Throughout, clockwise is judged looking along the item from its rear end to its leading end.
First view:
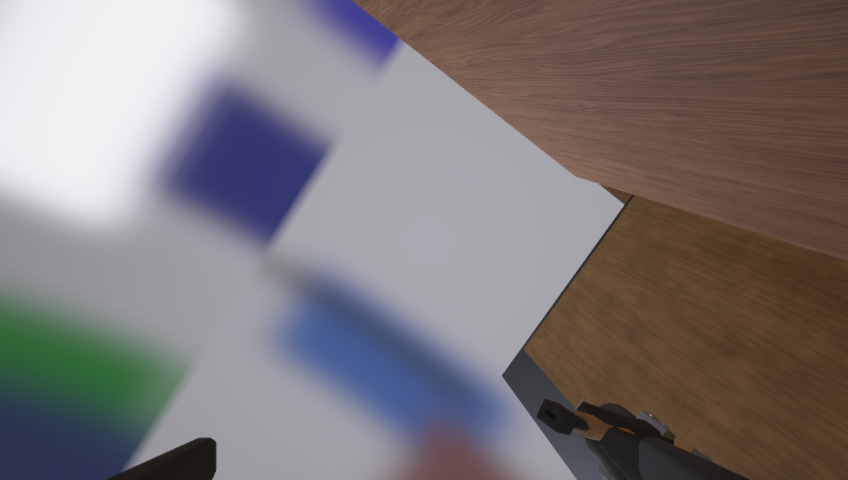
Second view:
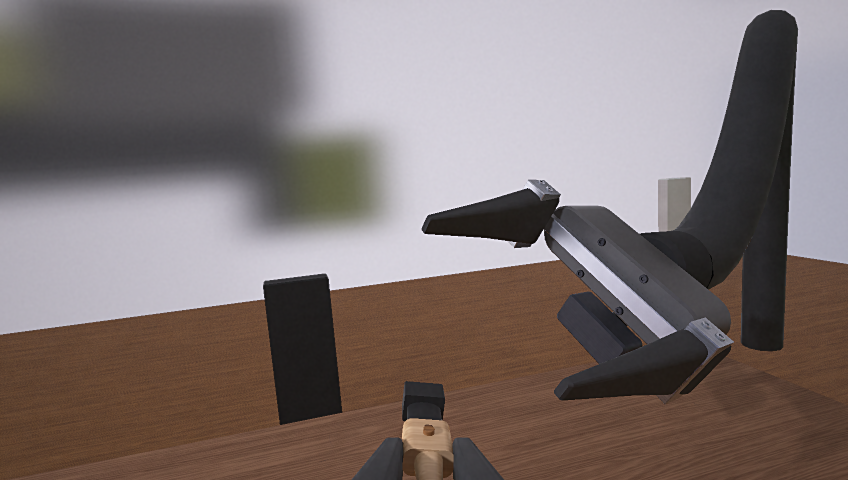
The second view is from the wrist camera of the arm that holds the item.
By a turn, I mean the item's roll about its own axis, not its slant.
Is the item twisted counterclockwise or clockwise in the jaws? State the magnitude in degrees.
clockwise, 6°
